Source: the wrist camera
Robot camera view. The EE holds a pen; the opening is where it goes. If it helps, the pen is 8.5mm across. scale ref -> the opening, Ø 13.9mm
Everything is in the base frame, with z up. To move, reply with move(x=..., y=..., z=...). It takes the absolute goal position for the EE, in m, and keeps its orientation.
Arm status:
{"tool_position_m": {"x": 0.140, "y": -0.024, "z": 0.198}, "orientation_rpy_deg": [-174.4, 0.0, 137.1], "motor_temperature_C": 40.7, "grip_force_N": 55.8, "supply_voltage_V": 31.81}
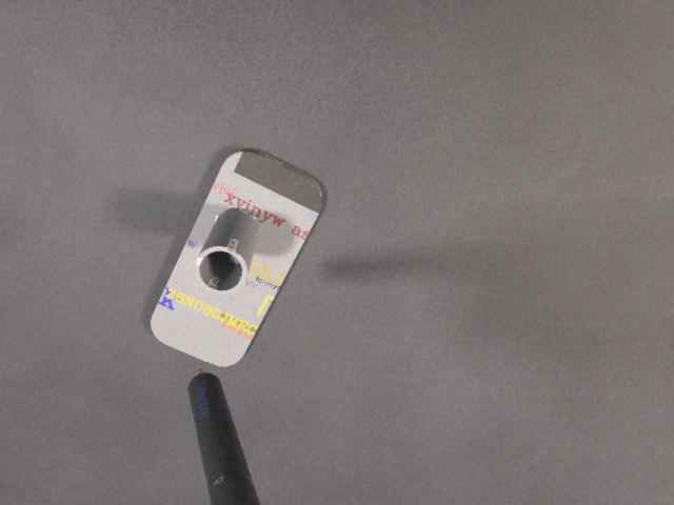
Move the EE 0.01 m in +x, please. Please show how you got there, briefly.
Now at {"x": 0.140, "y": -0.024, "z": 0.198}
Move by {"x": 0.010, "y": 0.000, "z": 0.000}
x: 0.140 + 0.010 = 0.150
y: -0.024 + 0.000 = -0.024
z: 0.198 + 0.000 = 0.198
Answer: move(x=0.150, y=-0.024, z=0.198)
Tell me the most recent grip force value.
55.8 N
